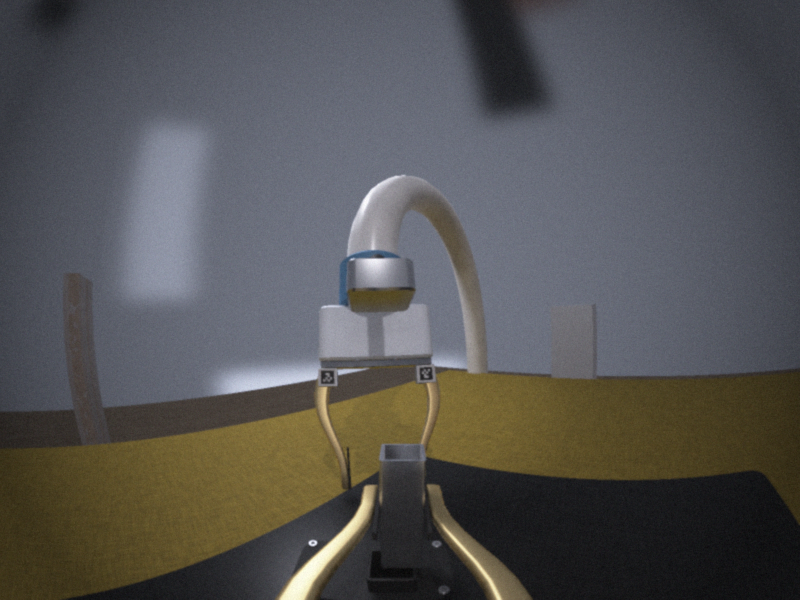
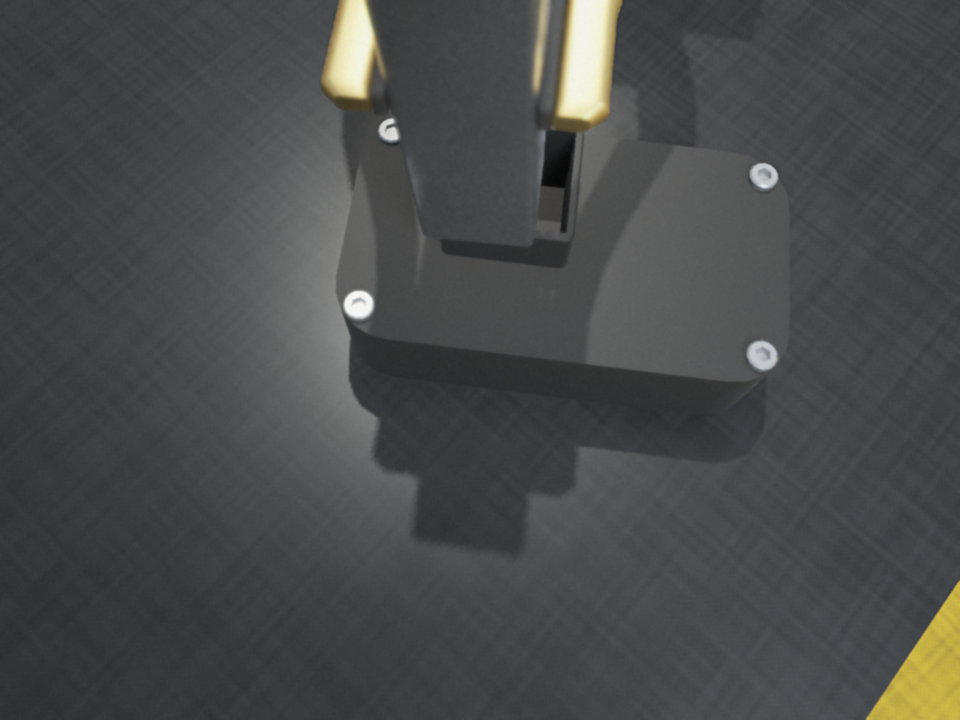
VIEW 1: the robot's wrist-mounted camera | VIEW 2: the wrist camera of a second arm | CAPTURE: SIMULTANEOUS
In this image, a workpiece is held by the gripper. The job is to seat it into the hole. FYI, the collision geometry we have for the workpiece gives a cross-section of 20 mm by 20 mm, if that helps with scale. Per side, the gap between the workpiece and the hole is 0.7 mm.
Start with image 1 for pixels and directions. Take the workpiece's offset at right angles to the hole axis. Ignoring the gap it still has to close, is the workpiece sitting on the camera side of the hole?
No
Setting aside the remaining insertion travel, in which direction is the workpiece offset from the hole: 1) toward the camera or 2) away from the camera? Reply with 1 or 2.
2
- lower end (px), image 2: [483, 191]
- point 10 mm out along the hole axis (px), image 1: [390, 551]
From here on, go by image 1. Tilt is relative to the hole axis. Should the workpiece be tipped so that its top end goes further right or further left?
left
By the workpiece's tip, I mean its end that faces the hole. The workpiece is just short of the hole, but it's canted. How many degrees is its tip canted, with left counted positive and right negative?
+4°
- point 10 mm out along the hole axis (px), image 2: [517, 142]
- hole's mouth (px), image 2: [513, 174]
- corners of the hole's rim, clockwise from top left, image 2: [463, 118], [576, 132], [566, 233], [447, 218]
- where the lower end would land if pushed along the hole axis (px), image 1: [401, 557]
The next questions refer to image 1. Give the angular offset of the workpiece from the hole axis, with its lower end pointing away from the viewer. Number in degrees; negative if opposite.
-3
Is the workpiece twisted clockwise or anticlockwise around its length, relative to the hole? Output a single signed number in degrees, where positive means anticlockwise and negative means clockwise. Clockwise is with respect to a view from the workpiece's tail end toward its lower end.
0
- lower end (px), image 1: [401, 556]
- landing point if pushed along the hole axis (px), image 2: [483, 195]
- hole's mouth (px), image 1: [391, 564]
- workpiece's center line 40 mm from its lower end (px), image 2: [471, 46]
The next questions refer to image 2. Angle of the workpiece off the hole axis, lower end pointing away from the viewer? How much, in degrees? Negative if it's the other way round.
+3
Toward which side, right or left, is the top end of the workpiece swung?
left
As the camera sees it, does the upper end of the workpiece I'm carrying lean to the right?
No
